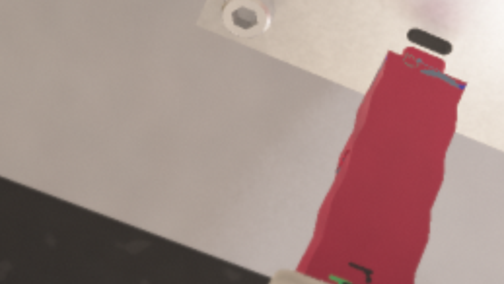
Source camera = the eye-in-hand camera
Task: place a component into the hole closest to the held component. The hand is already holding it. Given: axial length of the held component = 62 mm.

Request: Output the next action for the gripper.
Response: It's lined up and straight, so push it straight in.

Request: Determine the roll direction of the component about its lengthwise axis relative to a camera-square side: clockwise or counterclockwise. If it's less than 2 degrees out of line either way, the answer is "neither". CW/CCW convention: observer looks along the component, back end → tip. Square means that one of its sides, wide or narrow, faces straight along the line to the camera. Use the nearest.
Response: Clockwise

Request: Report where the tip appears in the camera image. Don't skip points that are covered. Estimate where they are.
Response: [424, 57]

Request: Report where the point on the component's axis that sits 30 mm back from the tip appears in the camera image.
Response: [367, 238]

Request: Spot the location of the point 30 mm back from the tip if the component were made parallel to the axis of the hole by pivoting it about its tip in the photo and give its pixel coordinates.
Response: [367, 238]

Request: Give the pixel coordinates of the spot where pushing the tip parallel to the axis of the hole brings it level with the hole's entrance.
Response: [429, 41]

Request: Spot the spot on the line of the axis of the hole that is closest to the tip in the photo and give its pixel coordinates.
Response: [424, 57]
